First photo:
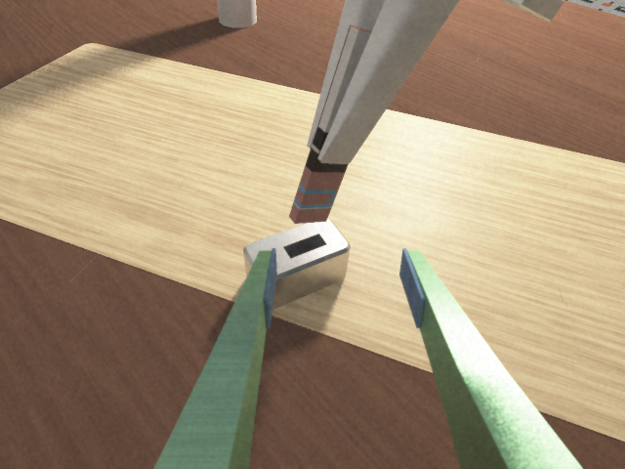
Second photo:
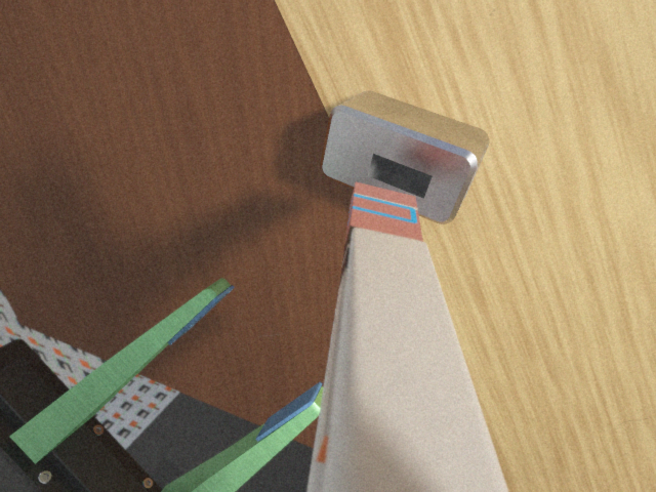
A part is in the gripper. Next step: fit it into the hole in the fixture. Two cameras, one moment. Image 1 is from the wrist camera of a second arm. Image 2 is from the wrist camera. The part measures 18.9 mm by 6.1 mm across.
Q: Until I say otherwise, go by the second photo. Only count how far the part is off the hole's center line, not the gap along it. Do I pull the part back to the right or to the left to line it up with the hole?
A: left
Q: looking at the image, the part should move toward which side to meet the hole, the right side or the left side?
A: the left side
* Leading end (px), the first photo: (307, 219)
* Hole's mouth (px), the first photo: (305, 245)
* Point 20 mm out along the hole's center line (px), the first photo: (306, 218)
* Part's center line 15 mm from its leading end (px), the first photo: (316, 193)
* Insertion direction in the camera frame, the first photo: [-0.04, 0.68, 0.74]
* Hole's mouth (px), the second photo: (398, 175)
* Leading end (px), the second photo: (382, 197)
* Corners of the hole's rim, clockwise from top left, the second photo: (373, 153), (432, 176), (423, 198), (367, 175)
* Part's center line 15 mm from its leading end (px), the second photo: (383, 220)
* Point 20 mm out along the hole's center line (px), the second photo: (378, 198)
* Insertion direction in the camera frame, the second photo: [0.44, -0.48, 0.76]
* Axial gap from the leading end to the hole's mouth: 18.8 mm
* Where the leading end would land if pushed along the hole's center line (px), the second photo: (401, 176)
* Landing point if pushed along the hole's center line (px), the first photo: (306, 244)
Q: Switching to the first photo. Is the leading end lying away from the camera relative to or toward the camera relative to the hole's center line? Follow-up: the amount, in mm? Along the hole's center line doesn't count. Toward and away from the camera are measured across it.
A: 0.8 mm away
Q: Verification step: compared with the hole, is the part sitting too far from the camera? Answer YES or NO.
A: YES
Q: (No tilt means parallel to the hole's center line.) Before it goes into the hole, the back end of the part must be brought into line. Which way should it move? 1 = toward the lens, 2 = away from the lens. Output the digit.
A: 1
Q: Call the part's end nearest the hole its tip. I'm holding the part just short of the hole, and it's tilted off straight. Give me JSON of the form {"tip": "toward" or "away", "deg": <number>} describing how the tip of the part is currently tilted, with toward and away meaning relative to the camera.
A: {"tip": "toward", "deg": 14.4}
